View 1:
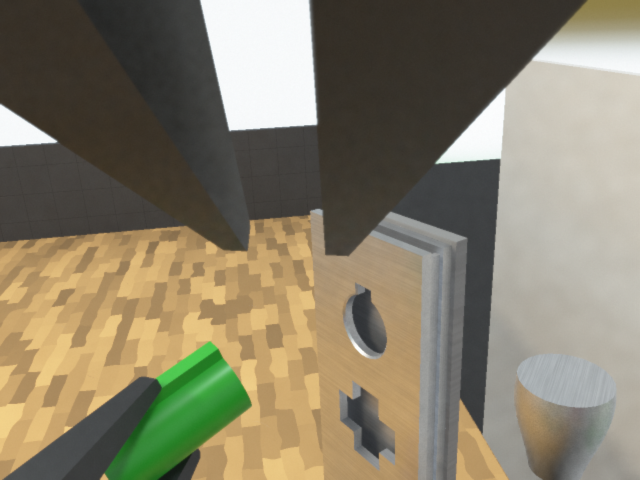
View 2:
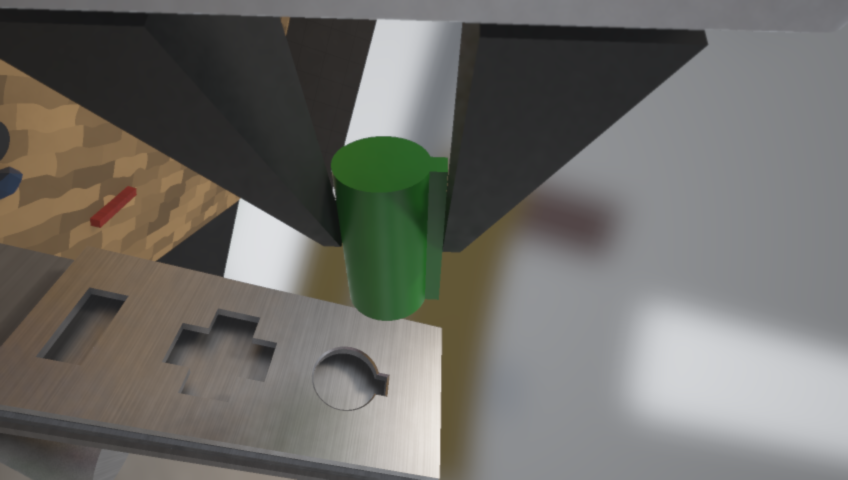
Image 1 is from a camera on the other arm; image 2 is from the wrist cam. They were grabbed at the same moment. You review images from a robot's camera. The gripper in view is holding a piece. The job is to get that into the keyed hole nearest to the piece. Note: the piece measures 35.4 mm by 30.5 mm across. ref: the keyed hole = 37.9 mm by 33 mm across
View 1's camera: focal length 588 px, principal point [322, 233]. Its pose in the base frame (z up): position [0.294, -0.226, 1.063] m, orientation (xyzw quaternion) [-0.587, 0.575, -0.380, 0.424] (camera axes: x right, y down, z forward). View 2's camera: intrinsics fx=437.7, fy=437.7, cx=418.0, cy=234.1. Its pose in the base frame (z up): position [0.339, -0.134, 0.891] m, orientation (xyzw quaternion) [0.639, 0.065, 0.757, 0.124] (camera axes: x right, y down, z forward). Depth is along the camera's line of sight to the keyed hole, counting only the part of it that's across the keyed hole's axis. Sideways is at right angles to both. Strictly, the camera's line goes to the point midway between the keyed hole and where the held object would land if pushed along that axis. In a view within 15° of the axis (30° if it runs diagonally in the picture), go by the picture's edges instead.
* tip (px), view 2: [388, 289]
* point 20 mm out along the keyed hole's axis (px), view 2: [354, 357]
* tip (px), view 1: [231, 378]
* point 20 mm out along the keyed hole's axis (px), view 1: [332, 339]
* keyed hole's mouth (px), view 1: [363, 326]
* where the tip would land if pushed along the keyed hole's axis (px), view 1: [363, 323]
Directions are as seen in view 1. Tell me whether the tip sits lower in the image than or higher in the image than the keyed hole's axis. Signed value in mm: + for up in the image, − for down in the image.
+1.5
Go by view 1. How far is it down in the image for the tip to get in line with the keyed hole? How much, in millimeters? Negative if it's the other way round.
+1.5
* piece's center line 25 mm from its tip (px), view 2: [386, 244]
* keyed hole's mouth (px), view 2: [346, 377]
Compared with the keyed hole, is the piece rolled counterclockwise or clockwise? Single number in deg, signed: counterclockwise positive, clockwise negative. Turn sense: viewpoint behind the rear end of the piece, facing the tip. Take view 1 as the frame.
0
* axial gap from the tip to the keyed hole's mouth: 75.3 mm
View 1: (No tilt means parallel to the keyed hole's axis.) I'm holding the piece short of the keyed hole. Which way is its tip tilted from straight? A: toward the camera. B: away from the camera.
A
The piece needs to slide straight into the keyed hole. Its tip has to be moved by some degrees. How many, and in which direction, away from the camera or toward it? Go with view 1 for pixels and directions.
10 degrees, away from the camera.
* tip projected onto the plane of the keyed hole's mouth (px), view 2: [350, 377]
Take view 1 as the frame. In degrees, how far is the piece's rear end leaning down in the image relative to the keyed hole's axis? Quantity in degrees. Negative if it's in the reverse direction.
+14
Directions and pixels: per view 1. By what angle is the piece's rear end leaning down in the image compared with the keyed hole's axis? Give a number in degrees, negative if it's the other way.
+14
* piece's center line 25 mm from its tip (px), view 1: [181, 414]
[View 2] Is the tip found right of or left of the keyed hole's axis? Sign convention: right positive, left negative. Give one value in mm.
+1.7
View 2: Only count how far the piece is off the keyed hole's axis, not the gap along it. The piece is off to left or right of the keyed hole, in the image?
Right
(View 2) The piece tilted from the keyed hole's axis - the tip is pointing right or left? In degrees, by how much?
17° right
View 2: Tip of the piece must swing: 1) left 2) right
1
